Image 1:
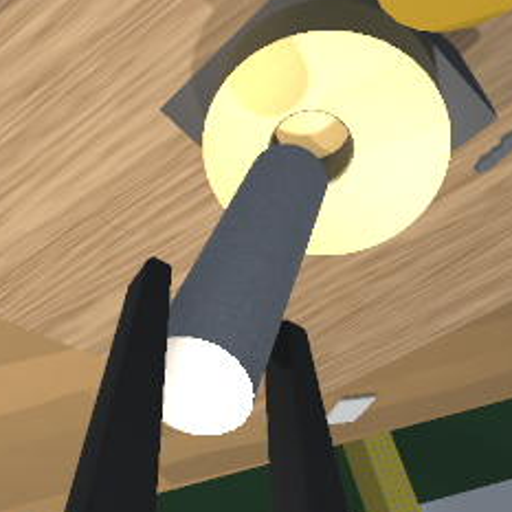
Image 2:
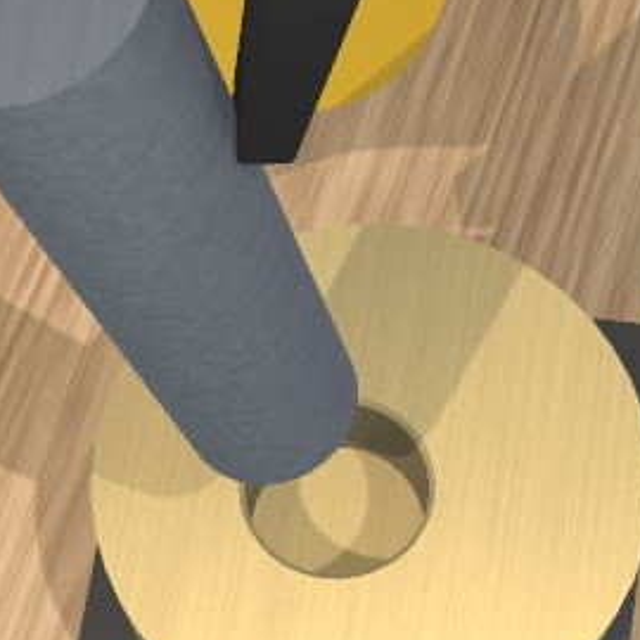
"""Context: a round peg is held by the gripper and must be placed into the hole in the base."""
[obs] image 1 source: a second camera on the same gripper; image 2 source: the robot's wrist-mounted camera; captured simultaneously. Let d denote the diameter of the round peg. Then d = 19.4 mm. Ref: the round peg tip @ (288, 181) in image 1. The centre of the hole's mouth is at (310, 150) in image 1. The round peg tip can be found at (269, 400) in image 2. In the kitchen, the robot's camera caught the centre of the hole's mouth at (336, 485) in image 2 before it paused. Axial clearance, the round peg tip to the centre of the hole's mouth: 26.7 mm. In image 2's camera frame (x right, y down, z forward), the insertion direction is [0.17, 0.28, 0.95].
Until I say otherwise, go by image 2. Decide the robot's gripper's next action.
Tilt the round peg's tail end 9 degrees right, pivoting on its leading end. Shift the round peg 7 mm right and 1 mm towards the camera. Then slide it straight in.

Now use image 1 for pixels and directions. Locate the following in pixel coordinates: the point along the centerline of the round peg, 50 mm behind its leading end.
(240, 284)

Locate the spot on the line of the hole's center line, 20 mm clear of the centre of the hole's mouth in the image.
(309, 185)

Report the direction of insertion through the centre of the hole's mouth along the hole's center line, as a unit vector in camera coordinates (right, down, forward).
[0.12, -0.61, 0.79]

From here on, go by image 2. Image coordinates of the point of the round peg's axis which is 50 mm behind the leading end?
(145, 192)

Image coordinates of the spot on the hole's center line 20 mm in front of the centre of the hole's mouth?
(334, 427)

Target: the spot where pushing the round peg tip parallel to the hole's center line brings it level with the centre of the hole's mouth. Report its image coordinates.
(278, 480)

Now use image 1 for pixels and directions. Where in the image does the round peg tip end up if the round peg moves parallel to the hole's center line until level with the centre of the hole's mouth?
(292, 133)

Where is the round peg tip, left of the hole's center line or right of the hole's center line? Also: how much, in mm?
Left, 5 mm

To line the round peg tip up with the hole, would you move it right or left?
Right

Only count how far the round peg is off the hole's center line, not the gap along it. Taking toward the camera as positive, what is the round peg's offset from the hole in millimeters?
5 mm
